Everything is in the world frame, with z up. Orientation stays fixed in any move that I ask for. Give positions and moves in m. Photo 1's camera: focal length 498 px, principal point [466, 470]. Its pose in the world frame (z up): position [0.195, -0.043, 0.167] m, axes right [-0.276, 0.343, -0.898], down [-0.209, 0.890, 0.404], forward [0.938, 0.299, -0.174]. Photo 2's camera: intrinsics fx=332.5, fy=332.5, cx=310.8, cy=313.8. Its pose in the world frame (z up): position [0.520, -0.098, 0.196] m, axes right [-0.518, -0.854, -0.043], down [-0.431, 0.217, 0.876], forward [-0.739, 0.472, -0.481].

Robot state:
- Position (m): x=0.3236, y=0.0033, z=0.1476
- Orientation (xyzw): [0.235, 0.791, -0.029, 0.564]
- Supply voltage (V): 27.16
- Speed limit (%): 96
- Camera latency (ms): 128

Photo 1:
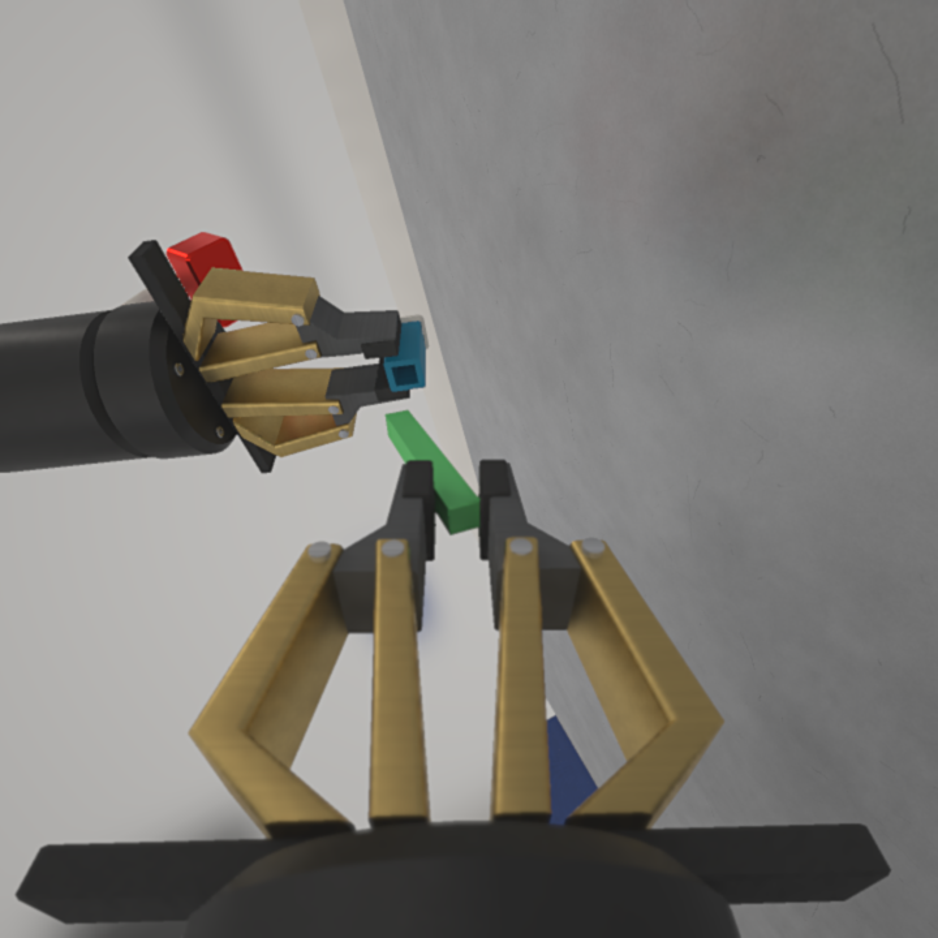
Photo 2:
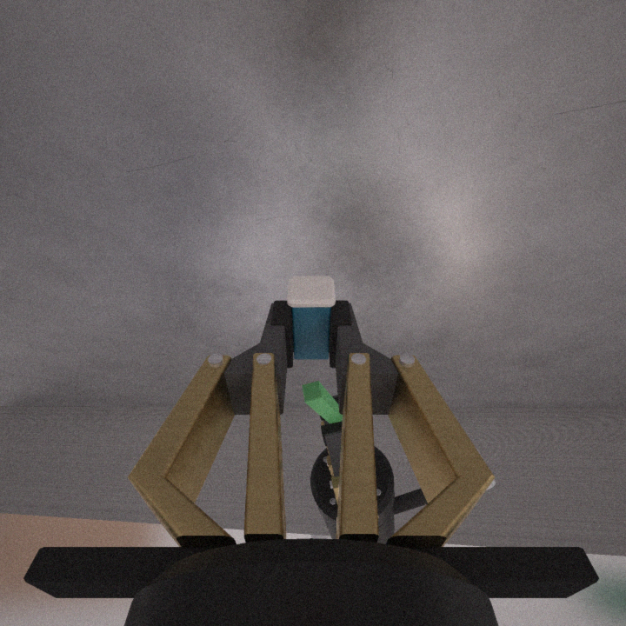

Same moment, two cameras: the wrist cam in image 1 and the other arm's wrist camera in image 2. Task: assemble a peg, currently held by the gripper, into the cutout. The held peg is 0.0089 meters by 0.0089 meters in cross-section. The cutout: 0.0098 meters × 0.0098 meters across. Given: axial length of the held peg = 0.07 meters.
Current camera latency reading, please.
128 ms
